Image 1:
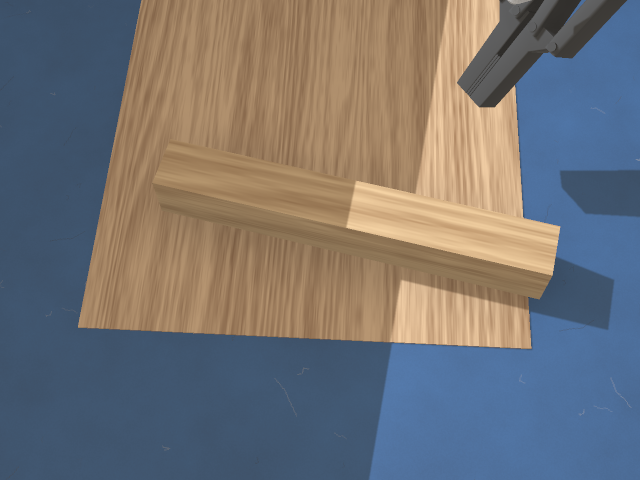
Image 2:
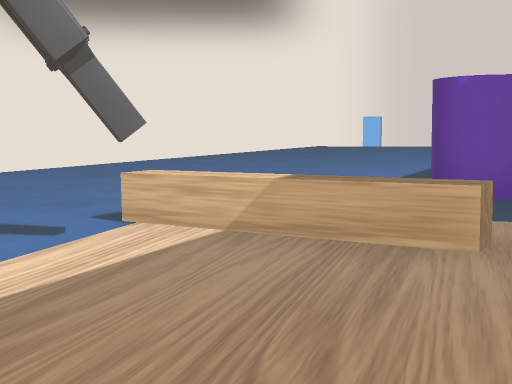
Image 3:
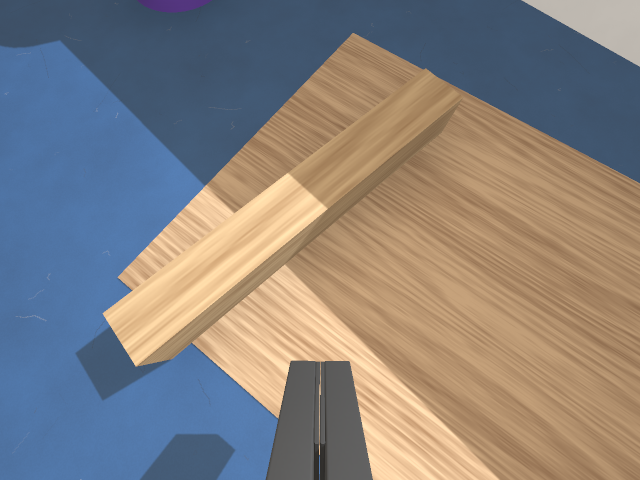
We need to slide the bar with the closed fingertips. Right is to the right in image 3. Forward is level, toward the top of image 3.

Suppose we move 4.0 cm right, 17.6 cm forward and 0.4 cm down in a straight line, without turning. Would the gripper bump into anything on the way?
No.
